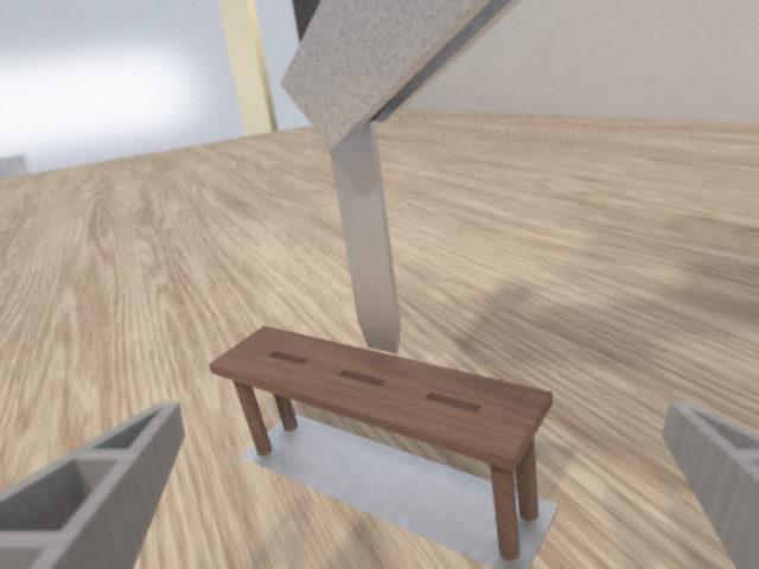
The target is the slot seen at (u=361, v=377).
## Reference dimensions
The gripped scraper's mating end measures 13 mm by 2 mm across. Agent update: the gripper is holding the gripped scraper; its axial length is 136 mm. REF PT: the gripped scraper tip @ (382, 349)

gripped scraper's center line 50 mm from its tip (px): (356, 170)
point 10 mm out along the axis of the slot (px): (354, 345)
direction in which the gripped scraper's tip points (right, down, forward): [0.13, 0.91, 0.39]
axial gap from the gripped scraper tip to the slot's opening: 2 mm
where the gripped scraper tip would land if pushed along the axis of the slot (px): (383, 355)
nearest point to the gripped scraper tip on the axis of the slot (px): (360, 371)
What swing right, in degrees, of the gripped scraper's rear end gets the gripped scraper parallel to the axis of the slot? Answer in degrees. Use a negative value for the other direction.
-2
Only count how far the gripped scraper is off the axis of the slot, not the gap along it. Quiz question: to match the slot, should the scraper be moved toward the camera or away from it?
Toward it
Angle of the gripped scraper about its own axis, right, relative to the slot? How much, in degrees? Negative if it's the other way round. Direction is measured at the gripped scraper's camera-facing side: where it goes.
0
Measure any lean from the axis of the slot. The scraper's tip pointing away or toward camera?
toward
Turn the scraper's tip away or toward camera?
away
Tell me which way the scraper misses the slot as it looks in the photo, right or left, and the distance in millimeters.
Right, 7 millimeters
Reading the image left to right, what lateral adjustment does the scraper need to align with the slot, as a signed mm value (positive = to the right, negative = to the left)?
-7 mm
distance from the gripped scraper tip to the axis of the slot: 11 mm
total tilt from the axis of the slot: 3 degrees
